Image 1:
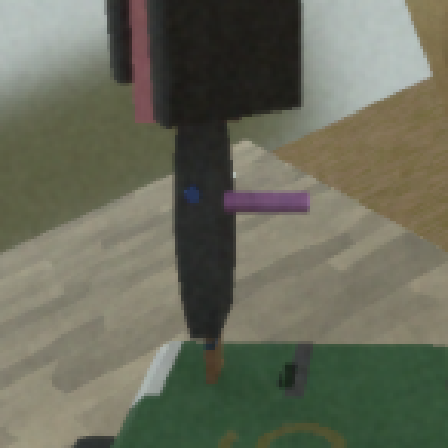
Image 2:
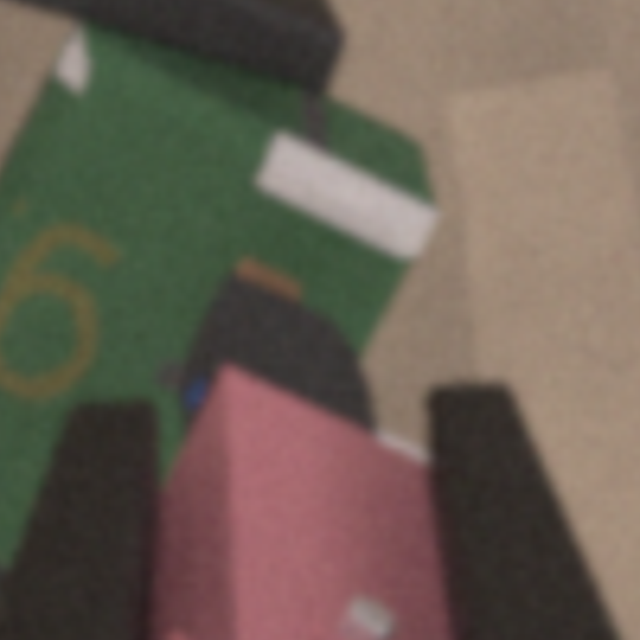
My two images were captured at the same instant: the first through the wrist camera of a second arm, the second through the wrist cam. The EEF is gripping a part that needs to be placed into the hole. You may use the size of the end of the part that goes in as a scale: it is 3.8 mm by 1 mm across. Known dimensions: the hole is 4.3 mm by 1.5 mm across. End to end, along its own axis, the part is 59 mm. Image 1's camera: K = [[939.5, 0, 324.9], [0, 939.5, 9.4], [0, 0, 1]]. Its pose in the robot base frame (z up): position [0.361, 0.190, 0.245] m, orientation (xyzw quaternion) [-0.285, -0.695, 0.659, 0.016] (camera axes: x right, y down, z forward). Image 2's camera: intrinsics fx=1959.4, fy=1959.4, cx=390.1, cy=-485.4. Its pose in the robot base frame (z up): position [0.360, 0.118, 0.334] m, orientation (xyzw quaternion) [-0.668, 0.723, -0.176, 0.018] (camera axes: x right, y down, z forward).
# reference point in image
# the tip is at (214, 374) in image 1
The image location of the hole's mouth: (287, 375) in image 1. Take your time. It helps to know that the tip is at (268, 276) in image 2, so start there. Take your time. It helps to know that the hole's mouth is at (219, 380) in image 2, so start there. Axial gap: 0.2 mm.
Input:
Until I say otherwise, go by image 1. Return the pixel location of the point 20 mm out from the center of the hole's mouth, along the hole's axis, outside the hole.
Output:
(279, 182)
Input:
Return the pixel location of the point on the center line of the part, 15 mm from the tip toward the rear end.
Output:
(207, 229)
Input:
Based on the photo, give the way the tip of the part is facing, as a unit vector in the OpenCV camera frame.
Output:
[0.04, 0.99, 0.13]
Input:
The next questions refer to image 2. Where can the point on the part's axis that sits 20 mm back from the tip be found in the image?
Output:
(280, 430)
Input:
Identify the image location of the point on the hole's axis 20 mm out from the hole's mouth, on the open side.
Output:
(209, 549)
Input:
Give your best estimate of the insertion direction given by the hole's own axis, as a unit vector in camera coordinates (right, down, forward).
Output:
[-0.06, -0.01, 1.00]
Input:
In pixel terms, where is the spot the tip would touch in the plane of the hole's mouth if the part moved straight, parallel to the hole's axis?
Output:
(268, 275)
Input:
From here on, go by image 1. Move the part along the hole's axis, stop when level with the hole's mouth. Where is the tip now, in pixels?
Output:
(215, 376)
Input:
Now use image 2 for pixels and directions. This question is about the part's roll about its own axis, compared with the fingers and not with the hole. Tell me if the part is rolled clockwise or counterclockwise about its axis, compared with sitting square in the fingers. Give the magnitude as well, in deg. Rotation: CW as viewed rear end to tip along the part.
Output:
29 degrees clockwise
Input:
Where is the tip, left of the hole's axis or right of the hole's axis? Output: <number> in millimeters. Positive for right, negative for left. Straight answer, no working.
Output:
+2.9
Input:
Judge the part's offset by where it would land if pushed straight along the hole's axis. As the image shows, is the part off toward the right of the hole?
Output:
Yes
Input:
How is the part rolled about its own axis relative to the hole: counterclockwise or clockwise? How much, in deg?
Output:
1 degree counterclockwise
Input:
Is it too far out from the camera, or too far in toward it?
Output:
Too far in toward the camera, 6.7 mm.
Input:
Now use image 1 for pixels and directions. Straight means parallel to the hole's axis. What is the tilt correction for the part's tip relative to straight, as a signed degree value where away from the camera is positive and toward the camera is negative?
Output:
+2°
